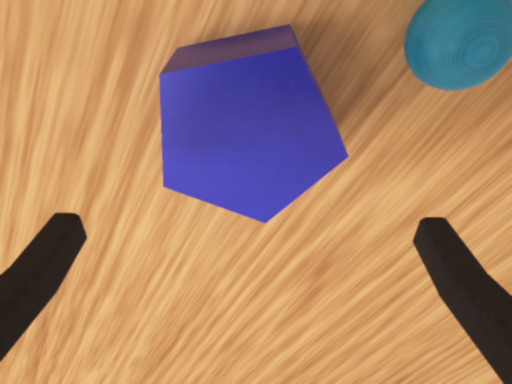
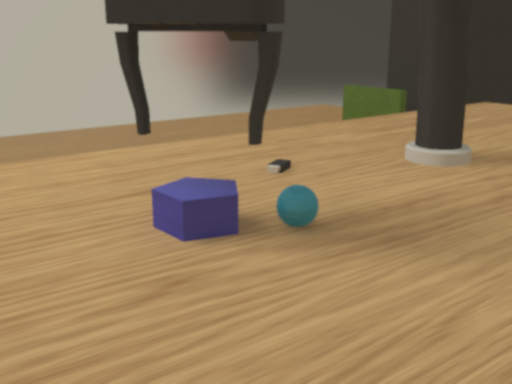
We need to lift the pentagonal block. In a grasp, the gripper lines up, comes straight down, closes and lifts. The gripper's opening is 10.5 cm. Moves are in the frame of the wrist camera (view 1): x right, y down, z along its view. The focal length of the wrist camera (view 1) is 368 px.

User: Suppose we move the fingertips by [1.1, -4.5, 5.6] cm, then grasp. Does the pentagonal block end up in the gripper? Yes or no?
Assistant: Yes

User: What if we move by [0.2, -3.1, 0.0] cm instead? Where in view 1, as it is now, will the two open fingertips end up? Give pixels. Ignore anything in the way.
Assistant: [90, 130] and [422, 134]

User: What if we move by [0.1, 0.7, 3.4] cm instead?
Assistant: [125, 236] and [382, 239]

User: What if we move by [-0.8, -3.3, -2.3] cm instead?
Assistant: [12, 104] and [424, 109]

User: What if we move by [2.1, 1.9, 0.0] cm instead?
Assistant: [151, 287] and [483, 291]

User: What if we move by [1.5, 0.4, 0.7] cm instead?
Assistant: [137, 236] and [451, 240]

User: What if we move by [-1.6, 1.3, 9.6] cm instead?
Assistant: [134, 233] and [316, 236]
